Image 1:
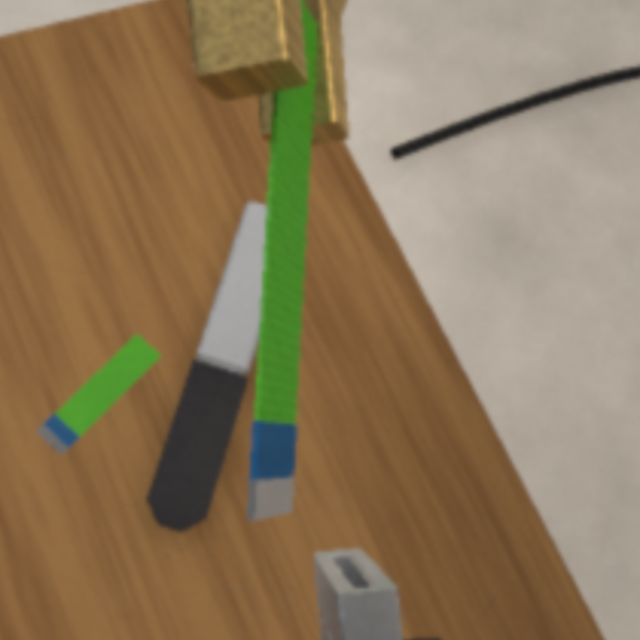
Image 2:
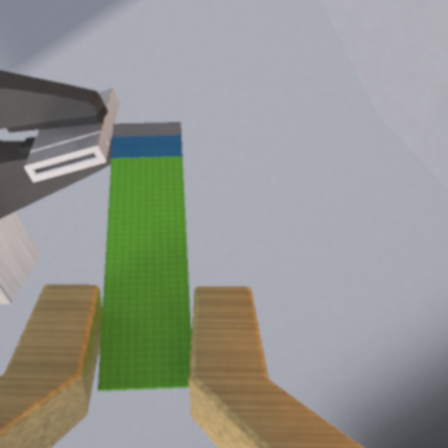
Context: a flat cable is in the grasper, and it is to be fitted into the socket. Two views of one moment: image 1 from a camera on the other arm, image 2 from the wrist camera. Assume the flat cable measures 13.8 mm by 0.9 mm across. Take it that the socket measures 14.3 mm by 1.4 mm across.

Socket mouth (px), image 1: [350, 568]
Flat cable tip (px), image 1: [271, 515]
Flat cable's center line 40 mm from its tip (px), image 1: [291, 151]
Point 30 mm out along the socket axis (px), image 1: [318, 213]
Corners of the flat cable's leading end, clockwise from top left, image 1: [246, 519], [285, 511], [292, 512], [254, 520]
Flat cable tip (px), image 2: [147, 124]
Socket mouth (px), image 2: [64, 164]
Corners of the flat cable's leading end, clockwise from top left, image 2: [113, 123], [181, 121], [181, 124], [113, 126]
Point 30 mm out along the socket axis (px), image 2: [33, 265]
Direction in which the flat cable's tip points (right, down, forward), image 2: [-0.05, -0.61, 0.79]
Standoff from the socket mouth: 2 mm
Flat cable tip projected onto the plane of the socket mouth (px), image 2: [148, 118]
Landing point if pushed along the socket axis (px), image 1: [272, 534]

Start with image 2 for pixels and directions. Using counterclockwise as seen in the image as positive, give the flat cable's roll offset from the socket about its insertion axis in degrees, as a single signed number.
-21

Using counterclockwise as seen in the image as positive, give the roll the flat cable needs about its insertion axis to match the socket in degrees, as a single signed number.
21

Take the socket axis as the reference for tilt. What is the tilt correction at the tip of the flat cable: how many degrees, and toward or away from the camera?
6° away from the camera

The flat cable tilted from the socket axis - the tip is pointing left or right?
Left

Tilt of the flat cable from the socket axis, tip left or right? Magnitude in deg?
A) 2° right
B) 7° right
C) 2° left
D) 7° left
D

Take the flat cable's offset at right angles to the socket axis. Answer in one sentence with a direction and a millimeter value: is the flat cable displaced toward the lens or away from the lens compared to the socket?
It is displaced 17 mm toward the lens.

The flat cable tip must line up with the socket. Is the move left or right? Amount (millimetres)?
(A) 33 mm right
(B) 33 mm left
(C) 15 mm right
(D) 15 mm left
D

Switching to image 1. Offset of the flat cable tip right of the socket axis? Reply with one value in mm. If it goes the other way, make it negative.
-7
